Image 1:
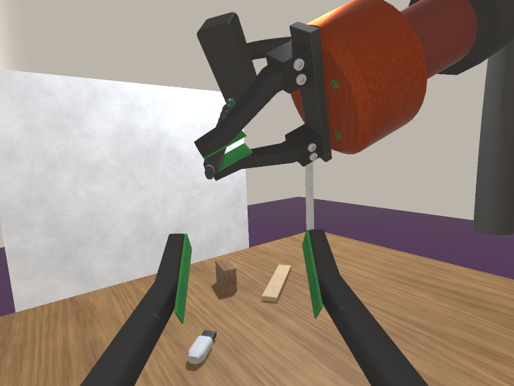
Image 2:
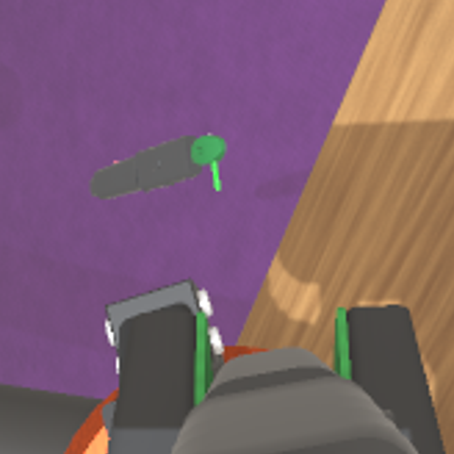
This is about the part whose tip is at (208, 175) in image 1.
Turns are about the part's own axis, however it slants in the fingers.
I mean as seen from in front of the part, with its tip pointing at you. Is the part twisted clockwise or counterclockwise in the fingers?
clockwise
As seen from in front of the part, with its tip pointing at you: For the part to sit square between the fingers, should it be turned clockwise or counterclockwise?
counterclockwise
